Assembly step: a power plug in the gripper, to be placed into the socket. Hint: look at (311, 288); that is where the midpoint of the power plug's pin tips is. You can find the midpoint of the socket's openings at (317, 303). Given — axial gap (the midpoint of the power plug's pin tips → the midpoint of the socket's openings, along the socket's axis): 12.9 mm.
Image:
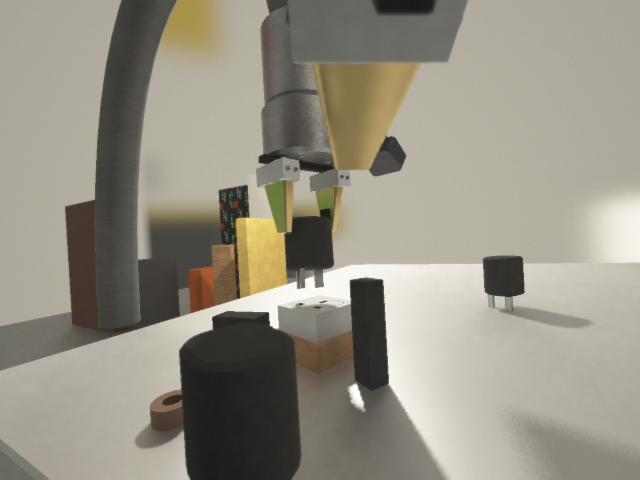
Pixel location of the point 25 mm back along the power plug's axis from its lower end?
(309, 260)
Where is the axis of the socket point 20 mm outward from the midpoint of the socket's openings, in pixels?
(315, 281)
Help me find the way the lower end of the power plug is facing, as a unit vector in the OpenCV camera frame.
[0.06, 0.98, -0.19]
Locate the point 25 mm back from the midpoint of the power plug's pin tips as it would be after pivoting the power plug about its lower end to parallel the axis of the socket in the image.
(309, 260)
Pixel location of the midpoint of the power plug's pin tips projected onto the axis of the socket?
(316, 289)
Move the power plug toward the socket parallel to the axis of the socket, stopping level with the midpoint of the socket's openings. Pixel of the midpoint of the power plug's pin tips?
(312, 302)
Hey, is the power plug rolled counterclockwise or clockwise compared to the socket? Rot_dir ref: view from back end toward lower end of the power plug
clockwise
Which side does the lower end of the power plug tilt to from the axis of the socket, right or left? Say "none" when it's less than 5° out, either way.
none
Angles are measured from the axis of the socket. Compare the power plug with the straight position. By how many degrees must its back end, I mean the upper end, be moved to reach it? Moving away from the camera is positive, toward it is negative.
-11°
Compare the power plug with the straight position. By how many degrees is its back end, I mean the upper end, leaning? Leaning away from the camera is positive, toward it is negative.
+11°
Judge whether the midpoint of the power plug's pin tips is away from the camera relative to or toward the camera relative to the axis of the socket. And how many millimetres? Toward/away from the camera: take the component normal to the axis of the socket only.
Unclear from this view: somewhere between 0.0 mm and 16.0 mm away. I'd look again from closer, or from another side.
